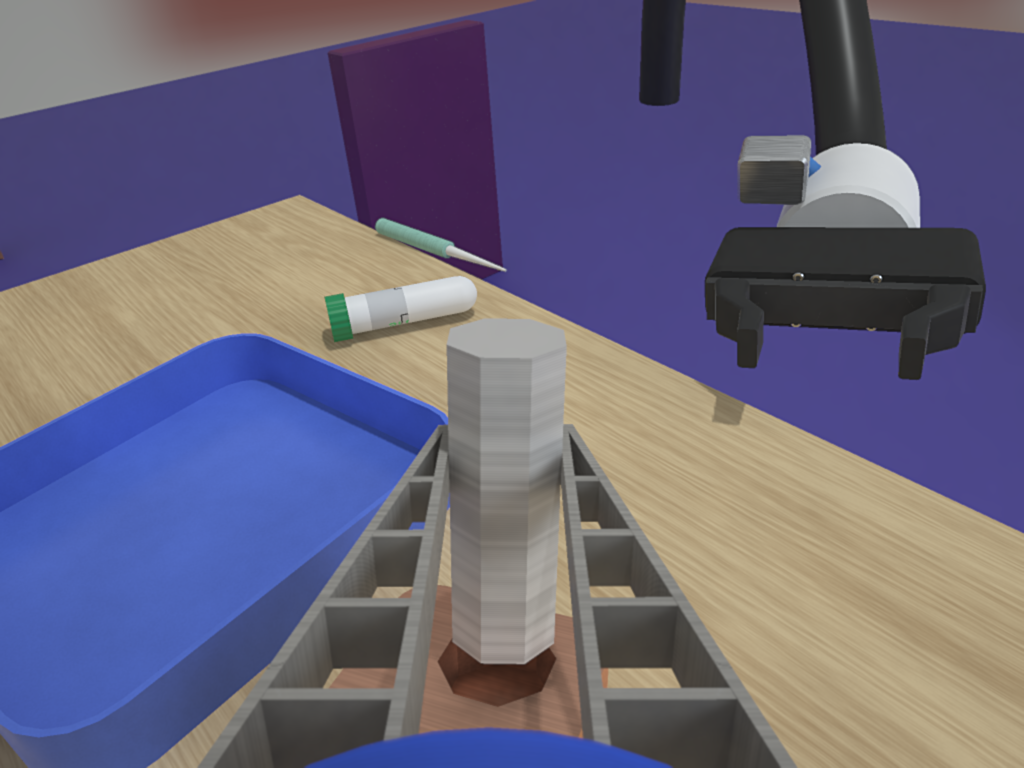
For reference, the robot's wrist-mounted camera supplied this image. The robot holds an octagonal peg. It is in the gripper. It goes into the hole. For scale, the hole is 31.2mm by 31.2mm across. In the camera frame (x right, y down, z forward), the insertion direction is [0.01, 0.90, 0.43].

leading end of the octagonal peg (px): (503, 628)
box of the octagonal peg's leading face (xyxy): [453, 596, 553, 663]
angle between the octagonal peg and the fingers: 92°
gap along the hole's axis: 7.6 mm
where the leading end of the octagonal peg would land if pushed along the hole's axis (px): (503, 648)
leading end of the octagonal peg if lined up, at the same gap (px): (496, 639)
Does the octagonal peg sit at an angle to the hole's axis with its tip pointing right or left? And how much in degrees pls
left, 1°
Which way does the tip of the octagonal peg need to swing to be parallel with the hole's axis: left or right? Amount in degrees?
right, 1°
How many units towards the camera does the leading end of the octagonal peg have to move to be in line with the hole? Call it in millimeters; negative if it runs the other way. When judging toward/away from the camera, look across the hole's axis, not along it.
4.3
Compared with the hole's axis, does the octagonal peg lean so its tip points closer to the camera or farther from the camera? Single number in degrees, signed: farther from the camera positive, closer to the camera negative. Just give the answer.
-2
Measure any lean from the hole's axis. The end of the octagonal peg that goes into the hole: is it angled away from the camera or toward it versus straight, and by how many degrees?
Toward the camera, 2°
